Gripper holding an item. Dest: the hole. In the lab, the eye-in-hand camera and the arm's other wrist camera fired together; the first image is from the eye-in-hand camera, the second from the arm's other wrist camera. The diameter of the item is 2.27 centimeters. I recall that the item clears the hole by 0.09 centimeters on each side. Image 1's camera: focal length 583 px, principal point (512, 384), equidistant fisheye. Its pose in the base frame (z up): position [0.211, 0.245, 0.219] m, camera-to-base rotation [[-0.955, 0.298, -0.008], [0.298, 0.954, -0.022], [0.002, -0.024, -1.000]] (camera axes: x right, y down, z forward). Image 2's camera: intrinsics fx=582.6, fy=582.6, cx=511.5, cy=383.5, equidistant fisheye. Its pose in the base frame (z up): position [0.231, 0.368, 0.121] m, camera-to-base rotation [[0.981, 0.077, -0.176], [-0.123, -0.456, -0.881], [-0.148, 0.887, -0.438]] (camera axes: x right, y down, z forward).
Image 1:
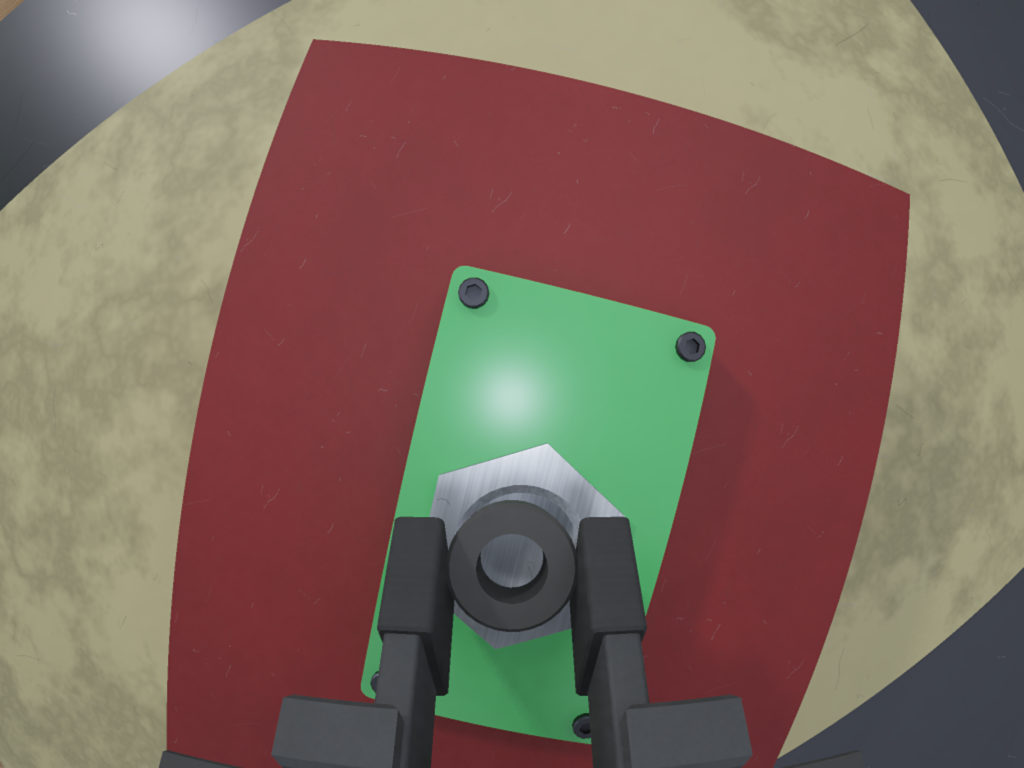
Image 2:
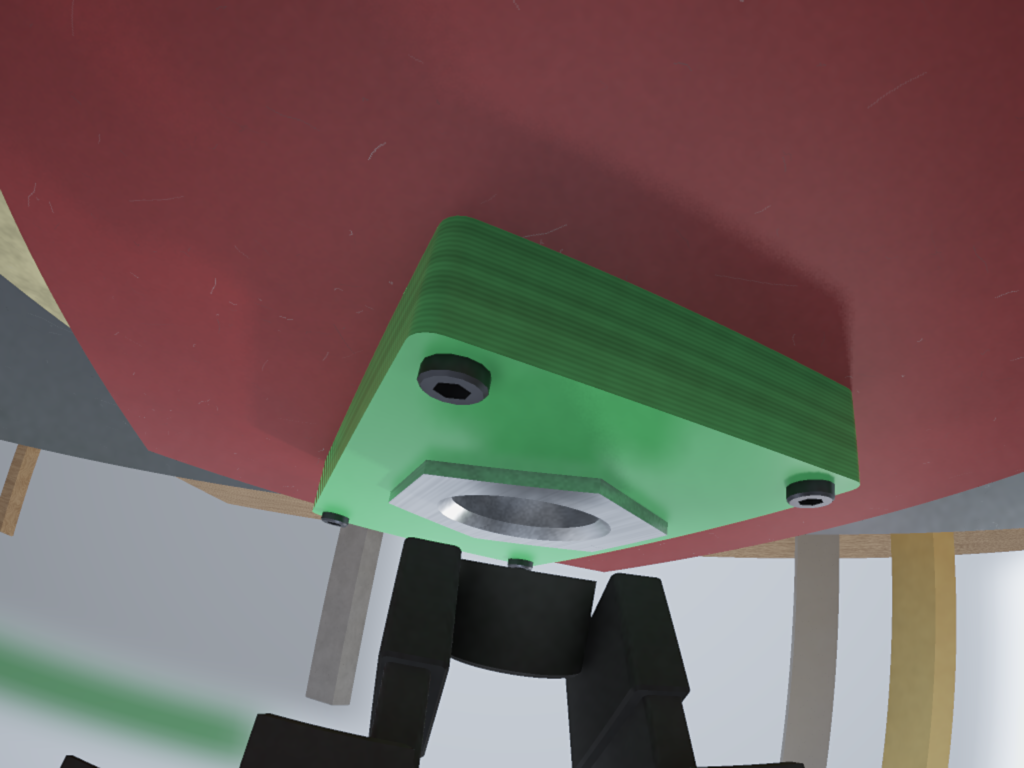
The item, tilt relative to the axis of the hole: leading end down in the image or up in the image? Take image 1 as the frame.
Down
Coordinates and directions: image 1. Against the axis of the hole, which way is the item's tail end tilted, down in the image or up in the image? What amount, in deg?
8° up
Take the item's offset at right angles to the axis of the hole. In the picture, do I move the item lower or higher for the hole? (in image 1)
Move it lower in the picture.
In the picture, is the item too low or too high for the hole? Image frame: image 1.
It's too high in the picture.
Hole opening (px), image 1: (520, 551)
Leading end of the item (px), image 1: (511, 557)
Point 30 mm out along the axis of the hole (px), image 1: (523, 599)
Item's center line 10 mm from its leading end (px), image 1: (511, 564)
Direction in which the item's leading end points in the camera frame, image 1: [0.00, 0.16, 0.99]
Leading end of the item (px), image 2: (526, 570)
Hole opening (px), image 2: (523, 521)
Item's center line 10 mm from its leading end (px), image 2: (516, 630)
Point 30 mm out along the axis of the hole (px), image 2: (494, 704)
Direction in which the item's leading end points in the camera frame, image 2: [0.17, -0.93, 0.31]
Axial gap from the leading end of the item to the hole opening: 7.8 mm
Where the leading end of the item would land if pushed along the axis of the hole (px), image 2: (533, 524)
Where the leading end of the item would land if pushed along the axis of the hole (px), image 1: (511, 547)
